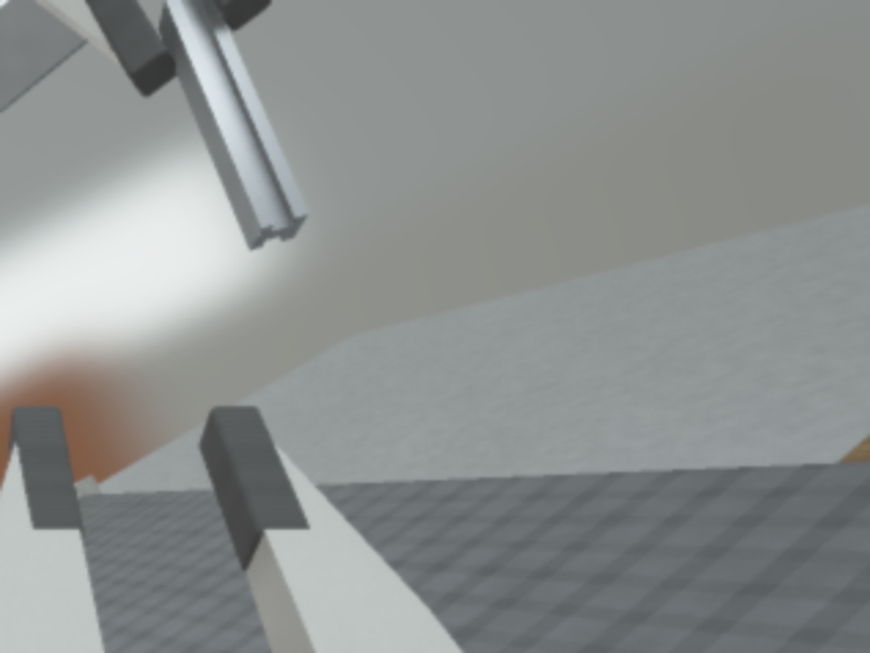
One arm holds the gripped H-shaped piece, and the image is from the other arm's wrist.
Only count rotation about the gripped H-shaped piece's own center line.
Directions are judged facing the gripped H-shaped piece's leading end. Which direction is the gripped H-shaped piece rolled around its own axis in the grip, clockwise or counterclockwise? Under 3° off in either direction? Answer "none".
clockwise

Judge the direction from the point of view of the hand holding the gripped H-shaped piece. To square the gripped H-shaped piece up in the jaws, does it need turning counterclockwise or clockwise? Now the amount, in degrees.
clockwise, 27.2°

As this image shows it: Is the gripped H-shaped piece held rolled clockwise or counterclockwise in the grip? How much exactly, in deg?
clockwise, 27.2°
